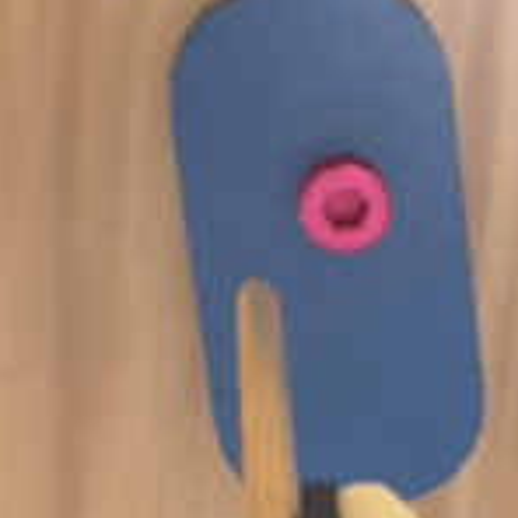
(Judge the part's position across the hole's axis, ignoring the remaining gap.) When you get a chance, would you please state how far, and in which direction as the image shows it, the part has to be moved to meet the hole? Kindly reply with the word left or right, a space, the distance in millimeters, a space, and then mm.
right 8.5 mm
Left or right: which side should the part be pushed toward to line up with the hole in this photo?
right
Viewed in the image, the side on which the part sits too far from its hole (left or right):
Left
